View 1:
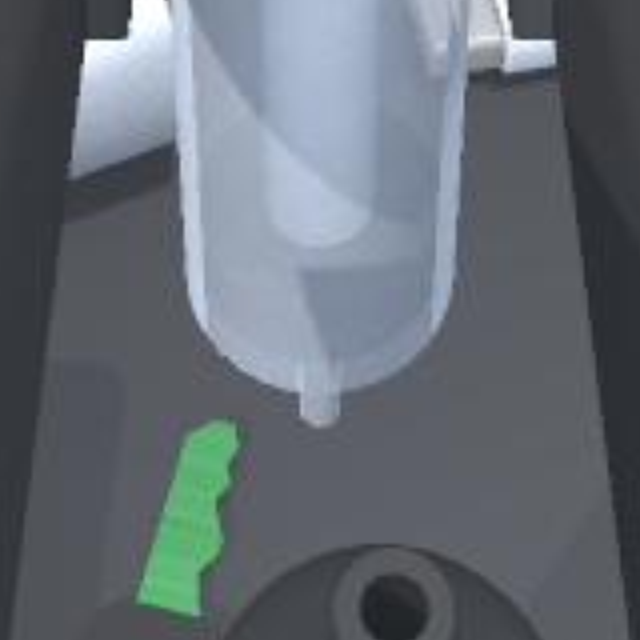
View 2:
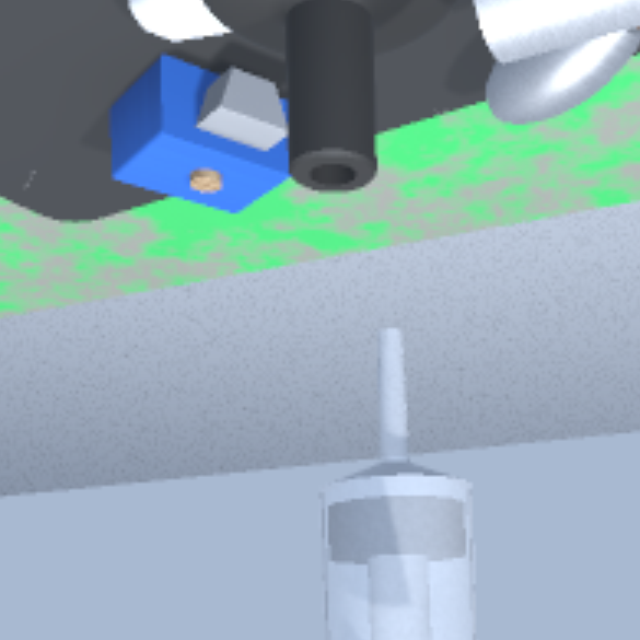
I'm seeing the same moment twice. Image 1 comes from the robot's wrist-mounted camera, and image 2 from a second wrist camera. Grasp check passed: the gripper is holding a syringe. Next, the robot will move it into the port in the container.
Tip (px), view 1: (320,407)
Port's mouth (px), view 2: (332,174)
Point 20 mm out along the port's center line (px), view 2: (337,356)
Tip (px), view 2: (389,332)
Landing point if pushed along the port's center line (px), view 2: (386,201)
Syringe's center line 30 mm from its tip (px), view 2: (399,586)
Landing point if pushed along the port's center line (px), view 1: (316,511)
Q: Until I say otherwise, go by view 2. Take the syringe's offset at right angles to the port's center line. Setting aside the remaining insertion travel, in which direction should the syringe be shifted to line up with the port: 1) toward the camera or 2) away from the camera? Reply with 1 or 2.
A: 1
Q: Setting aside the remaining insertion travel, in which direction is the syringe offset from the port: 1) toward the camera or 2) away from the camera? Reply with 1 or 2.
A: 2
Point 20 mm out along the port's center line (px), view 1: (404,473)
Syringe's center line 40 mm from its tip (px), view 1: (320,71)
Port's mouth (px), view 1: (394,609)
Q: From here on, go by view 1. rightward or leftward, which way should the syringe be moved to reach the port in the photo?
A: rightward
